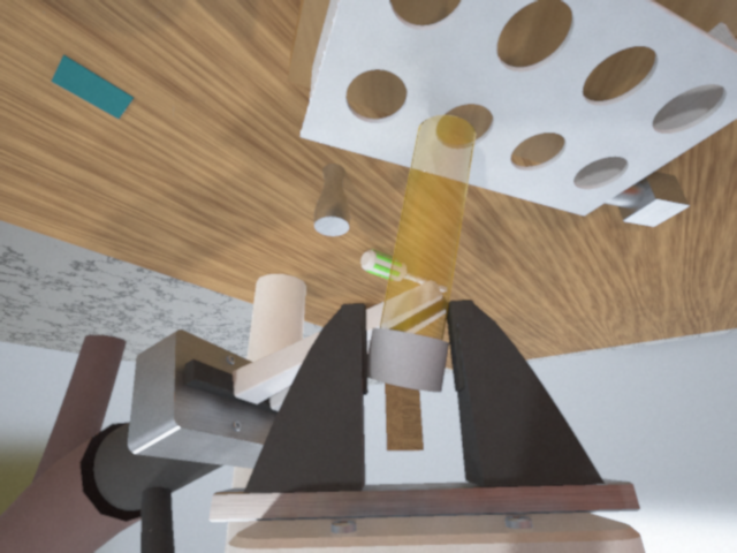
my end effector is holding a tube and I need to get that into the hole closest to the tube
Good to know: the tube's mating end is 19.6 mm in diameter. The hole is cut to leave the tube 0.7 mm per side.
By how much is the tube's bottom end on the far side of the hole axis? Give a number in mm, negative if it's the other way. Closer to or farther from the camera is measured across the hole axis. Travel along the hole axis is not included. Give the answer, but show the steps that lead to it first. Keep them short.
Tip at (446, 131), hole at (464, 127)
Gap along the axis ≈ 10.3 mm
Pushed straight in, it lands at (443, 110)
Its miss has a component of 22.5 px closer to the camera
Scale that way ≈ 2.16 px/mm
Offset = 22.5 / 2.16 = 10.4 mm
Final answer: -10.4
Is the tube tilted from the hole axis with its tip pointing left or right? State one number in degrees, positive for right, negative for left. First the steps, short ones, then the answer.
Tip at (446, 131)
50 mm back along its center line: (421, 272)
If it were straight, that would be at (465, 261)
The difference has a component of 47.2 px left
At about 3.39 px/mm, that's 47.2 / 3.39 = 13.9 mm
Its tail end leans asin(13.9 / 50) = 16° that way, so its tip points right
Final answer: 16
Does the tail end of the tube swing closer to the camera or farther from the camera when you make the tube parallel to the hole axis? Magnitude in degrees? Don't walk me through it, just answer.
closer, 10°
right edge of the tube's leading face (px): (473, 131)
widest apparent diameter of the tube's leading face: 52 px
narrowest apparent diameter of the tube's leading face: 31 px
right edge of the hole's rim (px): (493, 120)
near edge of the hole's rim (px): (461, 105)
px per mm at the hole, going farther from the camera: 2.0
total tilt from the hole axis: 19°
